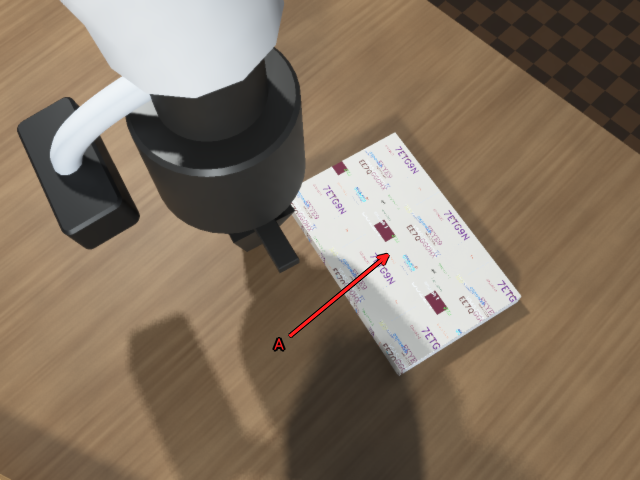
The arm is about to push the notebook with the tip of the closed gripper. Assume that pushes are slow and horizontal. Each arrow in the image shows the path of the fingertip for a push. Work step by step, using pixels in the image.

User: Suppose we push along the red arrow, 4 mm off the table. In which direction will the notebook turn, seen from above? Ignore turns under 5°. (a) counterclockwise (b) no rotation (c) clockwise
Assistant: Center of mass: [396, 246]
Path: [290, 335] to [386, 255]
The line of the push goes through the center of mass.
That leaves almost no lever to turn it.
Answer: b
